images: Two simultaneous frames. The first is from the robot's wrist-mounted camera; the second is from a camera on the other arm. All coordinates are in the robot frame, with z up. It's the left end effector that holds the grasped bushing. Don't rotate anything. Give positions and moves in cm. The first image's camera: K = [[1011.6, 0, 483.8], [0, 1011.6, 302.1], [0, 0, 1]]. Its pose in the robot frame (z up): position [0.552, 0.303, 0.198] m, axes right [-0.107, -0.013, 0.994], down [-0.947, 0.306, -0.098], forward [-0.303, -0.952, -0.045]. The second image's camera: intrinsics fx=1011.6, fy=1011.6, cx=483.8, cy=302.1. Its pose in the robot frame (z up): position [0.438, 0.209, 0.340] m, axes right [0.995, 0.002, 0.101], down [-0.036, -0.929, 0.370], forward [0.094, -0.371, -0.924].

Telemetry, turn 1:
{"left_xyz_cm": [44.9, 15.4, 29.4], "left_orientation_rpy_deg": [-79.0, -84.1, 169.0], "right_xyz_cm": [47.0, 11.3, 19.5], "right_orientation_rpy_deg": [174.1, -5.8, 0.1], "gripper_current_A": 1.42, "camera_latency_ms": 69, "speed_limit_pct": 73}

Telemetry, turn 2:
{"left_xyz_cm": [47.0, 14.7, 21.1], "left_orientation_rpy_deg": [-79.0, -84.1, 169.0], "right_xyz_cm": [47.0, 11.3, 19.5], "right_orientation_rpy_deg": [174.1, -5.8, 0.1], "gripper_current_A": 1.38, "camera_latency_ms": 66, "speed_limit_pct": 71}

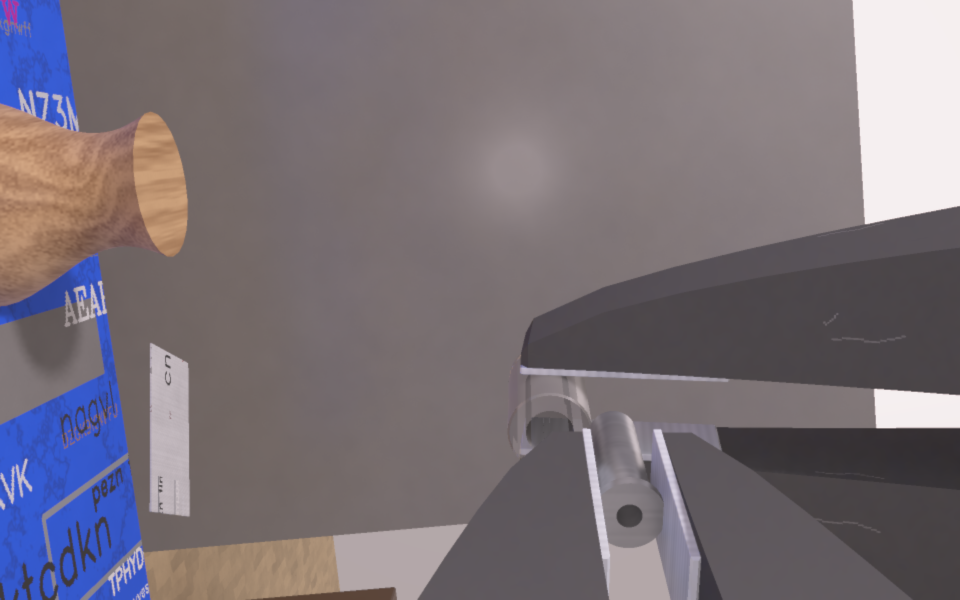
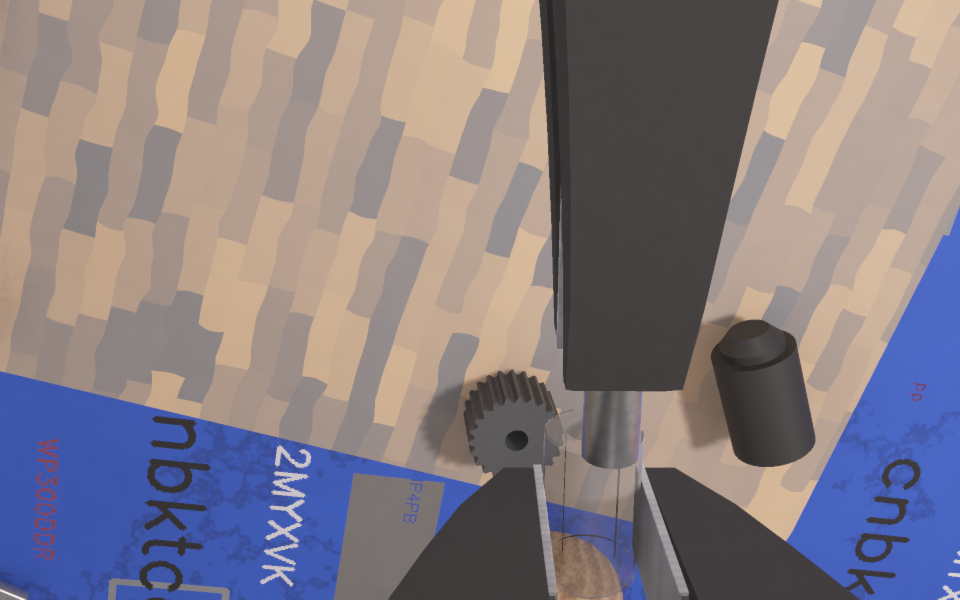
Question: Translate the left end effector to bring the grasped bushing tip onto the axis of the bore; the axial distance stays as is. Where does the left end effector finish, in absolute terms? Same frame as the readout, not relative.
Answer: [47.0, 14.7, 19.9]
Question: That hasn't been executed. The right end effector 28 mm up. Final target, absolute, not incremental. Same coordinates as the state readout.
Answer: [47.0, 11.3, 22.3]
